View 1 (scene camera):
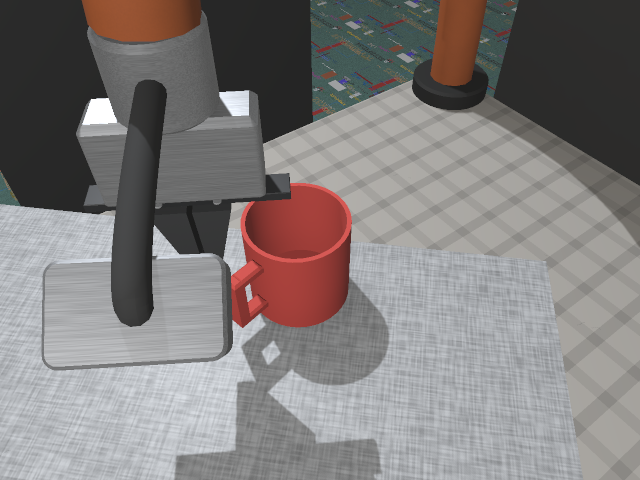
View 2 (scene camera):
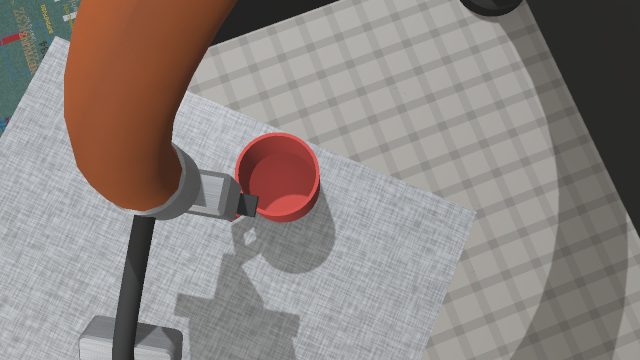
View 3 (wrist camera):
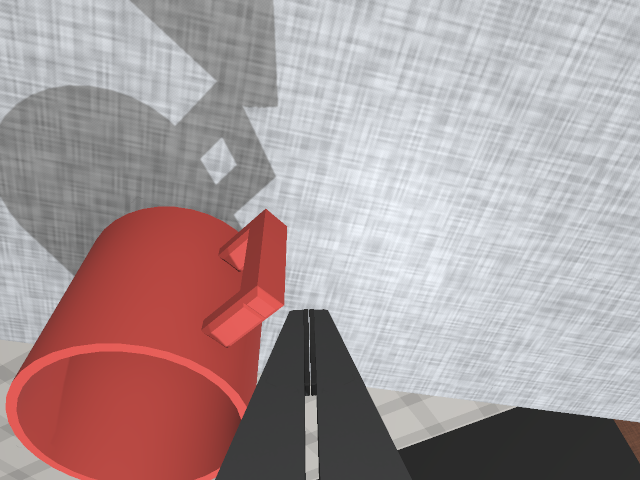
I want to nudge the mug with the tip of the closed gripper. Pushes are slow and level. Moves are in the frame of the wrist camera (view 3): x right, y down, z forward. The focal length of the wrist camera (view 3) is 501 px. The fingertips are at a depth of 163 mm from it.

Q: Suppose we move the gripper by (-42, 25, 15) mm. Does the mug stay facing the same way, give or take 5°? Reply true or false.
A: true

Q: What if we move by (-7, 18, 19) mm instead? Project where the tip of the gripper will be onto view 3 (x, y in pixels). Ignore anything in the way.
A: (290, 355)

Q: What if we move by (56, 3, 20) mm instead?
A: (463, 313)
